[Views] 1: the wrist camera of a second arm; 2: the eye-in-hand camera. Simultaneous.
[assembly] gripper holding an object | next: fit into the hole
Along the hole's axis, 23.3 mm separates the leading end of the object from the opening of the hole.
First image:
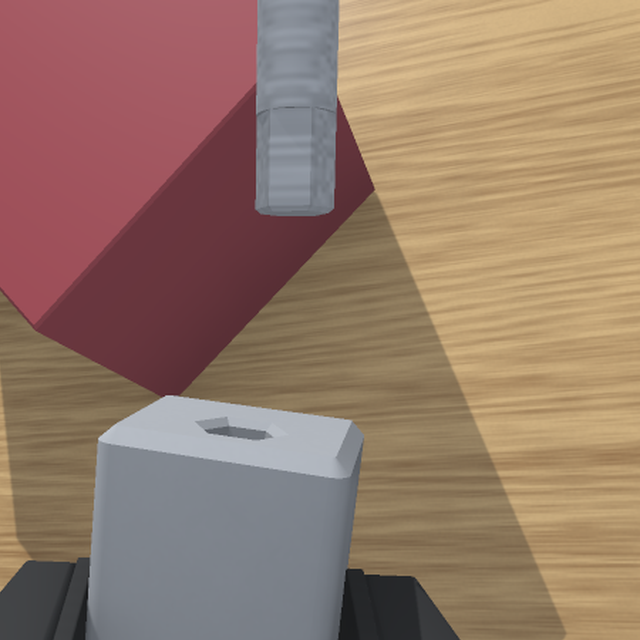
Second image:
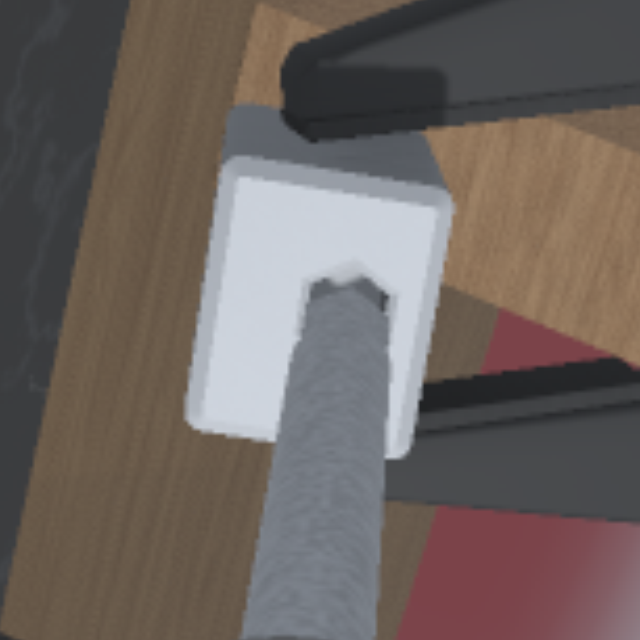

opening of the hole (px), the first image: [241, 427]
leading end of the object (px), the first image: [294, 213]
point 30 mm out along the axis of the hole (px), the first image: [268, 144]
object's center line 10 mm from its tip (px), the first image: [296, 115]
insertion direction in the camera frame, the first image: [-0.09, 0.98, 0.19]
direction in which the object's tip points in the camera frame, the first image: [-0.01, 0.99, 0.12]
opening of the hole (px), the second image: [346, 313]
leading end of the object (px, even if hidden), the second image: [344, 331]
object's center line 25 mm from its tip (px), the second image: [332, 430]
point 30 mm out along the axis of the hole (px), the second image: [357, 388]
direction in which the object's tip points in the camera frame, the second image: [0.06, -0.41, 0.91]
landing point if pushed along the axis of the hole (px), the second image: [337, 277]
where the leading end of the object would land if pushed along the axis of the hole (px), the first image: [271, 429]
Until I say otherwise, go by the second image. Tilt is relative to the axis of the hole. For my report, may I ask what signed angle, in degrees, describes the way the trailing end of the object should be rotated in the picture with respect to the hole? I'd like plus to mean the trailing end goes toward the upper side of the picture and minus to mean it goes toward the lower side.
+5°
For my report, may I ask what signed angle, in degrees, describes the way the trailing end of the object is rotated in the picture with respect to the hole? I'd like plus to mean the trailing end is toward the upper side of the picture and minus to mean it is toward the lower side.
-5°
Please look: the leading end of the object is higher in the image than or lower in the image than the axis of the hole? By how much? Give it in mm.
3.3 mm higher
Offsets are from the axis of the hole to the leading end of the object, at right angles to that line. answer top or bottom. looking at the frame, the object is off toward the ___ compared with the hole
top
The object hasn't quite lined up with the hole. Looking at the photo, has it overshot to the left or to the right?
It has overshot to the left.
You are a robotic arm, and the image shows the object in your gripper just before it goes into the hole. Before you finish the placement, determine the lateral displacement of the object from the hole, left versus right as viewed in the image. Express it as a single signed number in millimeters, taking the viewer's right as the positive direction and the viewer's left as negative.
-0.9 mm
